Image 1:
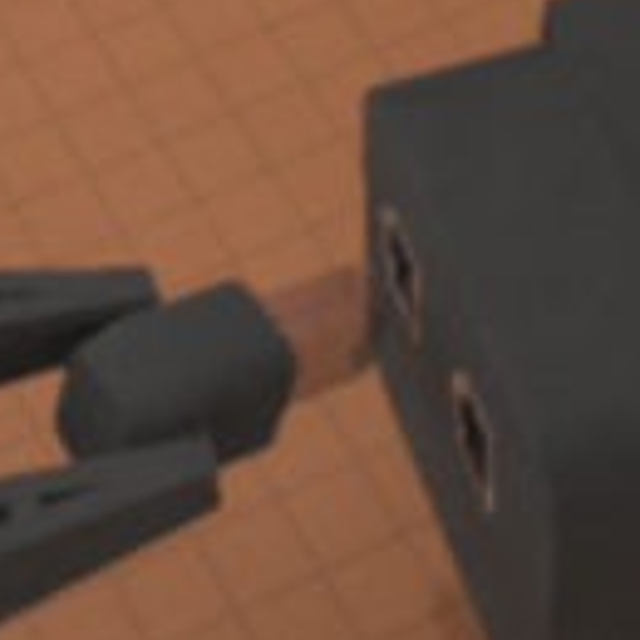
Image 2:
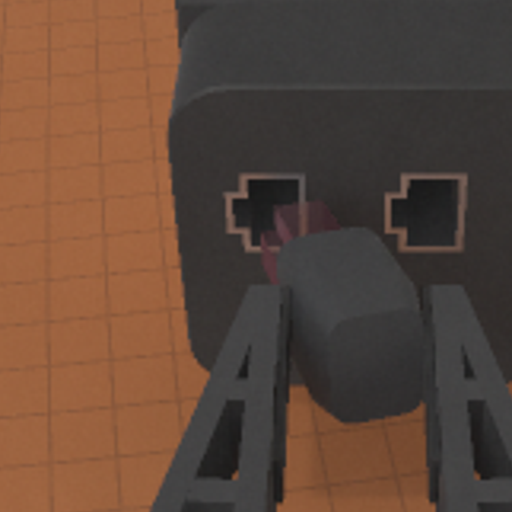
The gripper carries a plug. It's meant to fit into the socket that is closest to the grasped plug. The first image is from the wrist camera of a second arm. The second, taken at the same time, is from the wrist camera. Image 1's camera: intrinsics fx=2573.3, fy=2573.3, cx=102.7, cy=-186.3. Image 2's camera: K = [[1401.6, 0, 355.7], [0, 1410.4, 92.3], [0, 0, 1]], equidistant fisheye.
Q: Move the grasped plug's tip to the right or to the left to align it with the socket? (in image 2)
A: left
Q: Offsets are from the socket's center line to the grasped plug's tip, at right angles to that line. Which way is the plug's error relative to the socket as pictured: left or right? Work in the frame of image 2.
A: Right
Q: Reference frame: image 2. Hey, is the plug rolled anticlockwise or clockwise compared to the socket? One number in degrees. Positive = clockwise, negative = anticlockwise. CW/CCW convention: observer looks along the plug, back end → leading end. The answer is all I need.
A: 0.0
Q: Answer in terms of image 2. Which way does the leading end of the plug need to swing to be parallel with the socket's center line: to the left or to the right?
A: right
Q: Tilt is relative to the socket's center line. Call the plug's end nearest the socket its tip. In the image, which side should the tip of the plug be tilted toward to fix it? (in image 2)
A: Right
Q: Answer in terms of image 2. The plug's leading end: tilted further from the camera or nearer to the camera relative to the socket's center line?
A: further
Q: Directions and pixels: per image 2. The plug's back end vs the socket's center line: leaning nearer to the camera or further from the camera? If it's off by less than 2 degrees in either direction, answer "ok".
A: nearer
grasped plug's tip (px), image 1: (365, 317)
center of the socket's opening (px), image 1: (403, 274)
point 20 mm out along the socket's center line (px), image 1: (228, 323)
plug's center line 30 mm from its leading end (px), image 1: (134, 409)
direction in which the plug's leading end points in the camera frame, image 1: [0.83, -0.21, 0.51]
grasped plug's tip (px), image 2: (300, 241)
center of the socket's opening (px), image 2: (274, 213)
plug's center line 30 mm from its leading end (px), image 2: (363, 345)
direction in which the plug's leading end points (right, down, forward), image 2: [-0.28, -0.31, 0.91]
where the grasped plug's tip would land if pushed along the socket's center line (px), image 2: (301, 213)
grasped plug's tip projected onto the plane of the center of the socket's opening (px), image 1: (416, 302)
